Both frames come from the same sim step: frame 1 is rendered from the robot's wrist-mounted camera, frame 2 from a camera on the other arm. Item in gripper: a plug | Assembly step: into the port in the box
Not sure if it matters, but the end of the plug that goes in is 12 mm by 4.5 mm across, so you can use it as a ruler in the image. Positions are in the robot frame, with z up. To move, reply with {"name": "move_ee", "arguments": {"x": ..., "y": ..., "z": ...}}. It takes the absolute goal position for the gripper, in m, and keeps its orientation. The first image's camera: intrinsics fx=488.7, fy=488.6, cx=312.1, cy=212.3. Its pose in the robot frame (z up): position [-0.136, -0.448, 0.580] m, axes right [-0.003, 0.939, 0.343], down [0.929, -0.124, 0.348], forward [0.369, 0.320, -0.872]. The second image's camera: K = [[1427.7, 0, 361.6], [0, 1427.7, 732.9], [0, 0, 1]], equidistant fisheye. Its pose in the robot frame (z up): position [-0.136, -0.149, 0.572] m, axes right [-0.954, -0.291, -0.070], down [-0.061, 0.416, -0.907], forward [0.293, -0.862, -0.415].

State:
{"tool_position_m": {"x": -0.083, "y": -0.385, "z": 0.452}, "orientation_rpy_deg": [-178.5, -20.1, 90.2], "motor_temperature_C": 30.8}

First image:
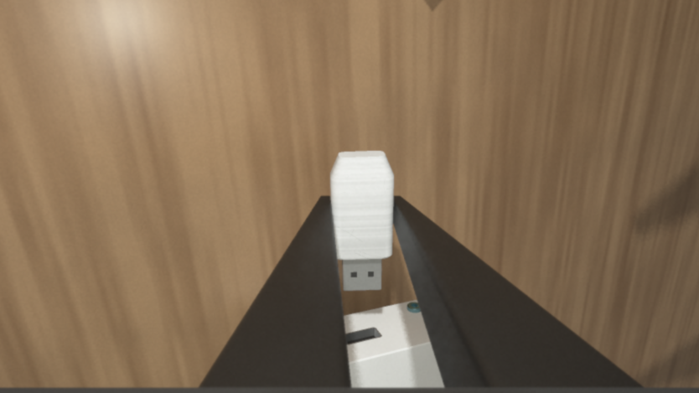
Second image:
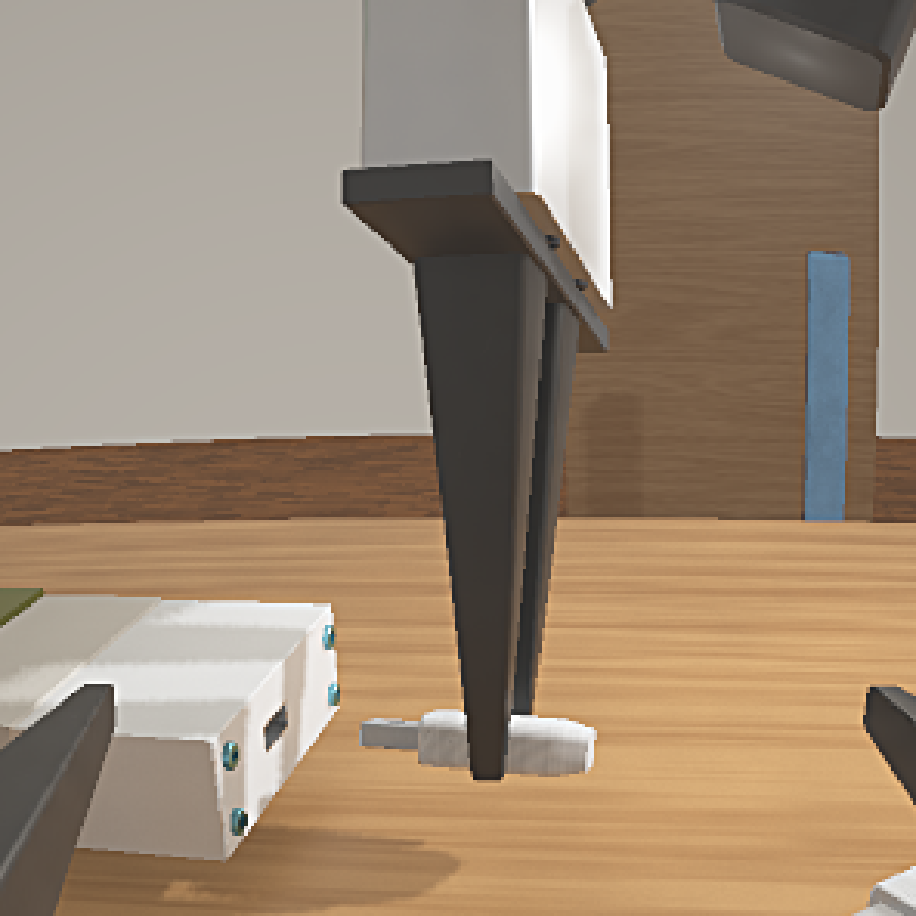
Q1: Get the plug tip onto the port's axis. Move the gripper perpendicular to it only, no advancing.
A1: {"name": "move_ee", "arguments": {"x": -0.083, "y": -0.385, "z": 0.452}}
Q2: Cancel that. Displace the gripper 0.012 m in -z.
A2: {"name": "move_ee", "arguments": {"x": -0.083, "y": -0.385, "z": 0.440}}
